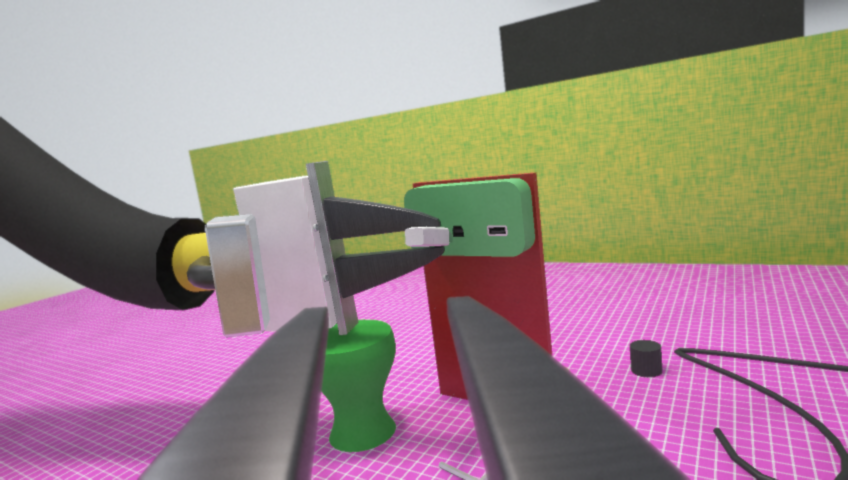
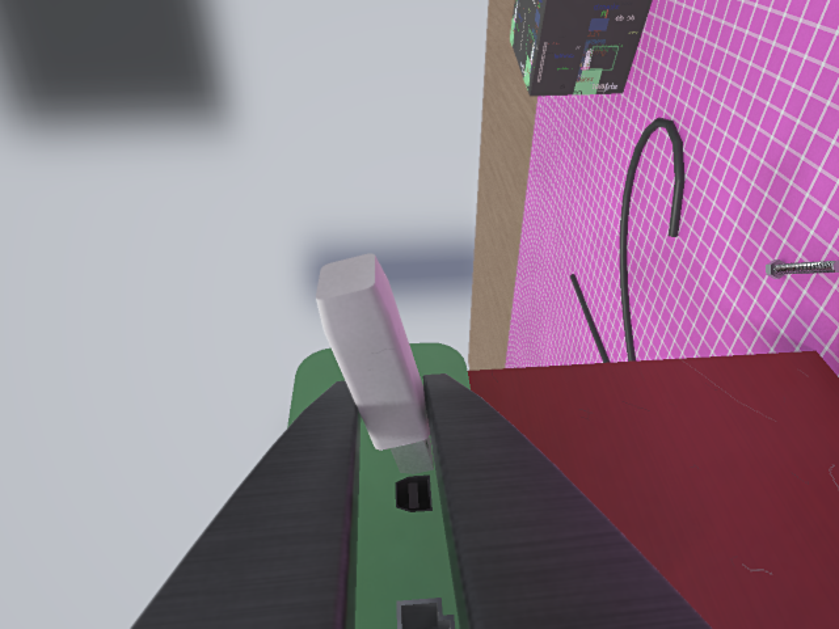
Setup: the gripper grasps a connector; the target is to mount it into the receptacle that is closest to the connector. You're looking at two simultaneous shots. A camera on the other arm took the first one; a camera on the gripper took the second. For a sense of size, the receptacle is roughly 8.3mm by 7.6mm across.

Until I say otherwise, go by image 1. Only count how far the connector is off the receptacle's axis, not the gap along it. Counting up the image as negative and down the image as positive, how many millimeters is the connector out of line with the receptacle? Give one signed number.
+1 mm
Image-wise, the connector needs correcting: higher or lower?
Higher
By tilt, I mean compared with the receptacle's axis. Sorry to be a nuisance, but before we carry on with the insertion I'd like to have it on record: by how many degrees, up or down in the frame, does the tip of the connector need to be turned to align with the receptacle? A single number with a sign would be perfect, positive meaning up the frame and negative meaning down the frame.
+9°
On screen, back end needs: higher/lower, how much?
Lower, 9°
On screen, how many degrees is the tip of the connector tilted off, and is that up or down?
9°, down
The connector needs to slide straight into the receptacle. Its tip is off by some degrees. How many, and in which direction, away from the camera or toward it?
12 degrees, away from the camera.
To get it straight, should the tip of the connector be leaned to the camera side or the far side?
Lean it 12° to the camera side.
